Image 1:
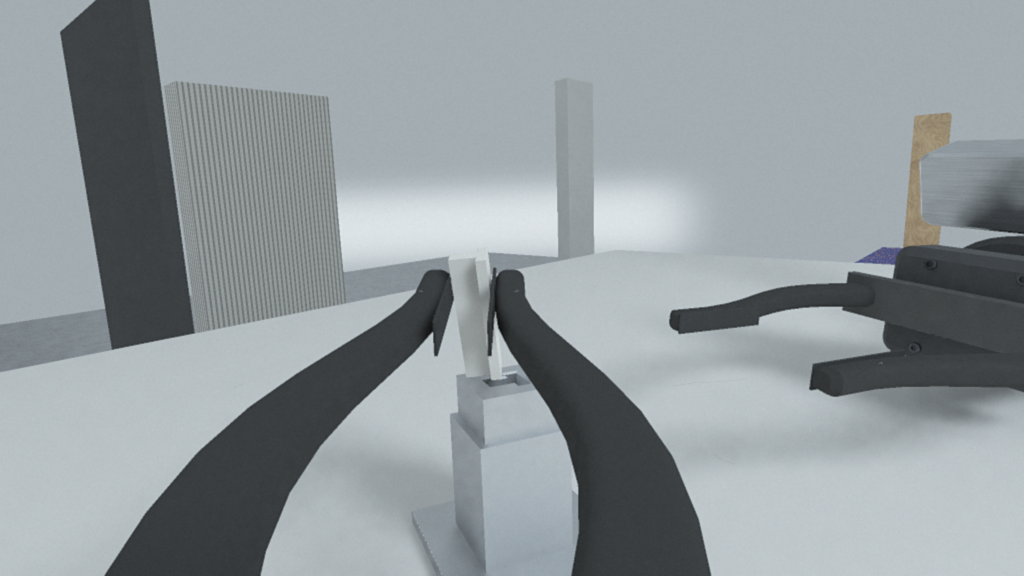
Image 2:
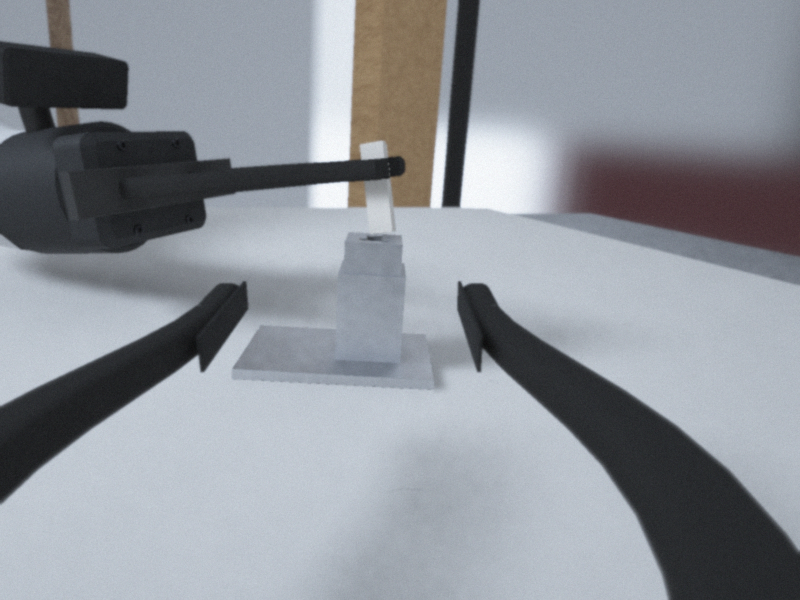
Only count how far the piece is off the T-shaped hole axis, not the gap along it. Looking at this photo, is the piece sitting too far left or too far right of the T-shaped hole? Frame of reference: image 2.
It's sitting too far right.
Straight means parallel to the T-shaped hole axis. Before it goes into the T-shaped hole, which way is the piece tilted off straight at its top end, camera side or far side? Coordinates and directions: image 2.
Far side
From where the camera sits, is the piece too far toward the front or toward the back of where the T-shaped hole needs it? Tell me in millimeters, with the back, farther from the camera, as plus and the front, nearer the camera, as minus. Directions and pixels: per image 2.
+4.7 mm
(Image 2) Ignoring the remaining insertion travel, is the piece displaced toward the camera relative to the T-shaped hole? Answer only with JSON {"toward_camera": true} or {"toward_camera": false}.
{"toward_camera": false}
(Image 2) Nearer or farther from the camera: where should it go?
nearer
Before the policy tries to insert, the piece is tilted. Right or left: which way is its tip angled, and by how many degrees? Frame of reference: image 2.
Right, 10 degrees
